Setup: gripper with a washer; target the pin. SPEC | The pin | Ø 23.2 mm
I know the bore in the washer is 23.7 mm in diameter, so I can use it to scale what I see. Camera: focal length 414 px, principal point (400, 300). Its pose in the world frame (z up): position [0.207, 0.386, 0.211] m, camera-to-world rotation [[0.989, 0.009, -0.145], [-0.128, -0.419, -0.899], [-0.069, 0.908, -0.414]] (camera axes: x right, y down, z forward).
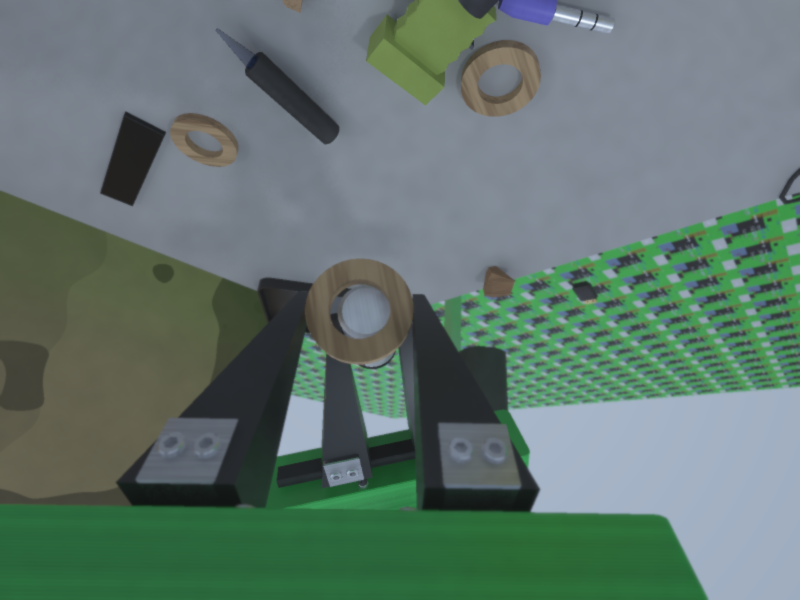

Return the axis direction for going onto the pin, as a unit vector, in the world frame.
[-0.16, -0.98, -0.12]
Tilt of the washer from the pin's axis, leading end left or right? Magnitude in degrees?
0°
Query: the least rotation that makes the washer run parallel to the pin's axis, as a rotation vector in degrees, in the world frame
[0, 0, 0]
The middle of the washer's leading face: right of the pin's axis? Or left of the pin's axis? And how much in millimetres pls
left, 2.4 mm
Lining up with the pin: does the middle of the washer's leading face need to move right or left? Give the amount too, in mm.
right, 2.4 mm
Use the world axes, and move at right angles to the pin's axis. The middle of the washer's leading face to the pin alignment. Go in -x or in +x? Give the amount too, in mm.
+x, 2.1 mm
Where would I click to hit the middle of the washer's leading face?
(360, 312)
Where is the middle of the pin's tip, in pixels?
(366, 310)
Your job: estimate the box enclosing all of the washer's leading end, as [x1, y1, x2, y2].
[308, 264, 412, 364]
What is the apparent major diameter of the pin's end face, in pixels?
48 px
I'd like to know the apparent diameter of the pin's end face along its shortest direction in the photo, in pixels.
46 px
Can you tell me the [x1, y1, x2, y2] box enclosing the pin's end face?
[342, 287, 390, 333]
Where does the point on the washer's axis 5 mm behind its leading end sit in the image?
(359, 308)
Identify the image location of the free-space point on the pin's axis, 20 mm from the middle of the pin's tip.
(363, 294)
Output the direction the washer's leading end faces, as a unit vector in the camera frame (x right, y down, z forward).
[-0.02, 0.31, 0.95]
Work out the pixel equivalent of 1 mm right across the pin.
2.5
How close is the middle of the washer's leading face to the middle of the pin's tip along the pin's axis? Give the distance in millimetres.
1.4 mm
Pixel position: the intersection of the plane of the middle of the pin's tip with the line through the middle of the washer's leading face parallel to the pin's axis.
(360, 313)
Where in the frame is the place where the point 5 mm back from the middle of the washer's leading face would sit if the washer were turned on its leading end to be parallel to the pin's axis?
(359, 308)
